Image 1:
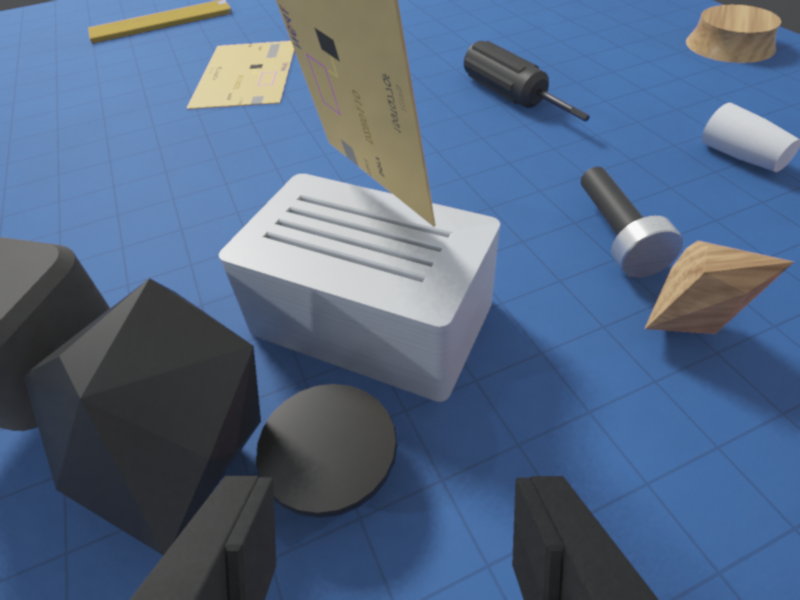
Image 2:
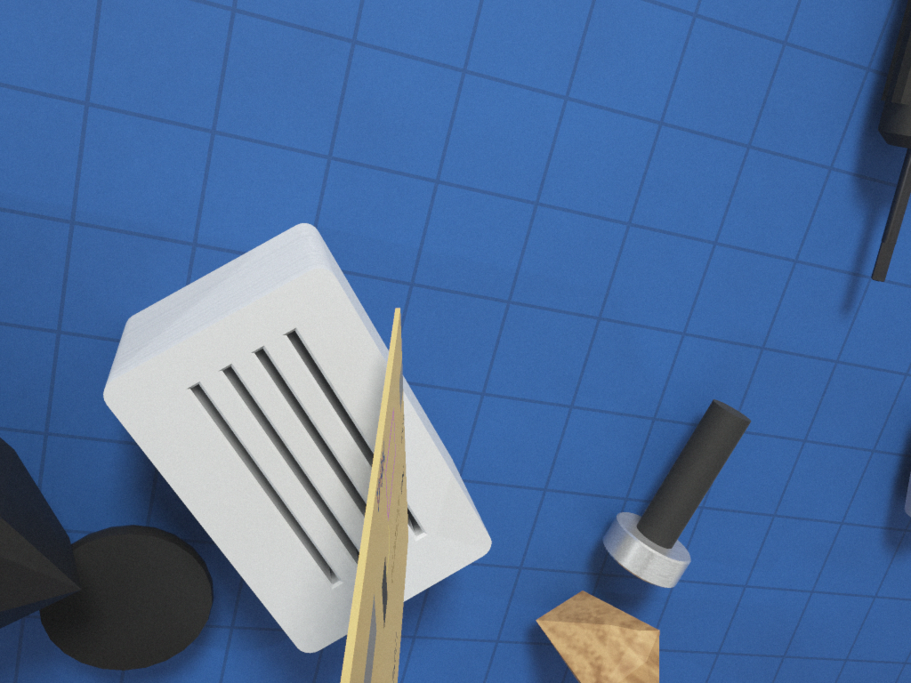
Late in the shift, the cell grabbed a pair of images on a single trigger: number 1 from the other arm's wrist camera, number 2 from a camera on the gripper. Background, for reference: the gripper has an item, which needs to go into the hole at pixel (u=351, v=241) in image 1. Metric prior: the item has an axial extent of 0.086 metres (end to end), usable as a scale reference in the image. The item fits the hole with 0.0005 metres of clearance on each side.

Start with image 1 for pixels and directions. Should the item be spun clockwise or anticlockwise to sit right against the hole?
anticlockwise
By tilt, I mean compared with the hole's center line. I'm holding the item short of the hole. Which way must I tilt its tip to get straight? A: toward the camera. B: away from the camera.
A
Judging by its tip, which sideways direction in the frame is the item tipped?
Right
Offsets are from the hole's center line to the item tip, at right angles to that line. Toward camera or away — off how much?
20.1 mm away from the camera.
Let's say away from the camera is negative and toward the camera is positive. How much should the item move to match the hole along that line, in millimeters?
+20.1 mm
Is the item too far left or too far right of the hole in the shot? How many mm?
Right, 11.2 mm
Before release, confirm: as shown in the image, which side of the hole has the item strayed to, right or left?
Right
